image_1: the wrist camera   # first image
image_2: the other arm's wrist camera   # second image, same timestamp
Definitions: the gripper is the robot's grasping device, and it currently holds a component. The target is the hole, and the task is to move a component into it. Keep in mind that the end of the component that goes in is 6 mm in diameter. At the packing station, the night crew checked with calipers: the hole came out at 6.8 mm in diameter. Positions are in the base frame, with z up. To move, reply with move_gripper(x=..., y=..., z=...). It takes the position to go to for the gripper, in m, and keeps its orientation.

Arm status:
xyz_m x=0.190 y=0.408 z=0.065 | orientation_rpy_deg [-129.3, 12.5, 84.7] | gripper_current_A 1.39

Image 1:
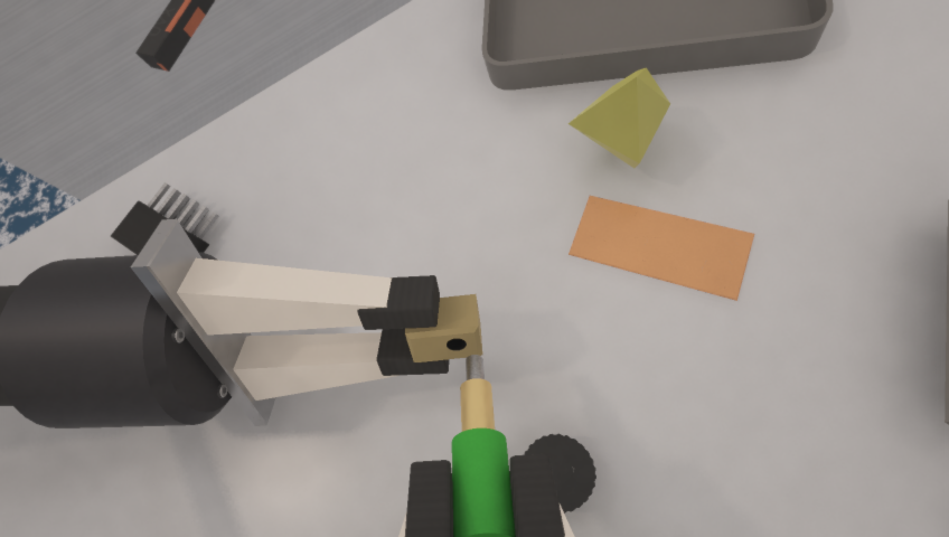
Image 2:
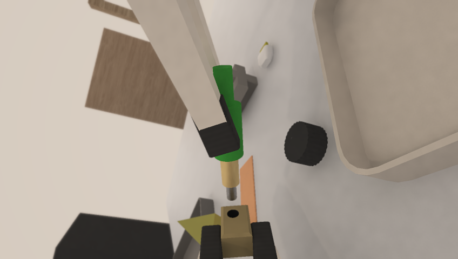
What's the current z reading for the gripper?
0.065
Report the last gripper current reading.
1.39 A
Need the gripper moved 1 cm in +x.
move_gripper(x=0.200, y=0.408, z=0.065)
